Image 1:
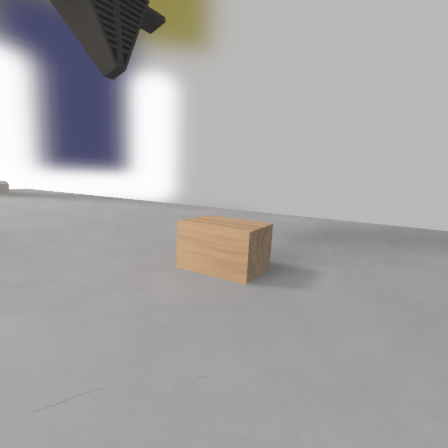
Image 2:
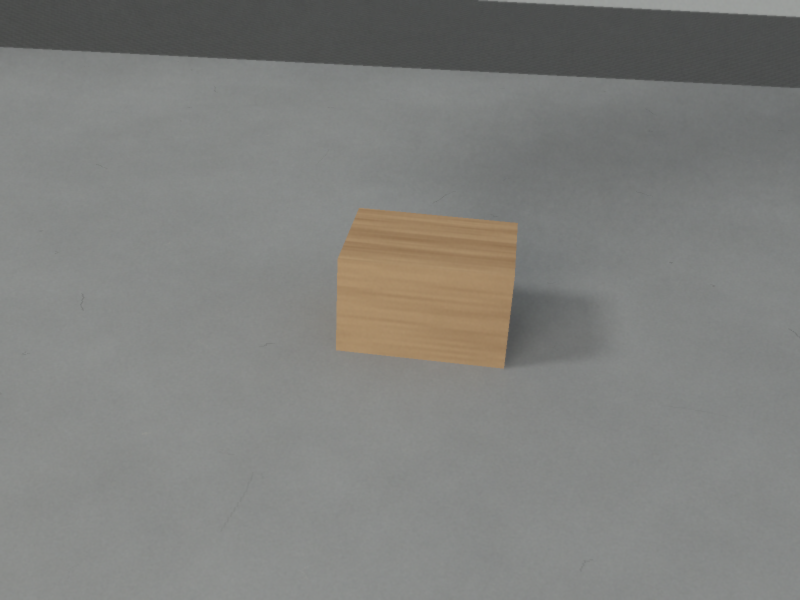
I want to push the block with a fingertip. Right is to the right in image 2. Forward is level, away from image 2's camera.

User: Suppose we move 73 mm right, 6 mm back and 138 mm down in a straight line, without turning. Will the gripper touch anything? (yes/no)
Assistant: yes
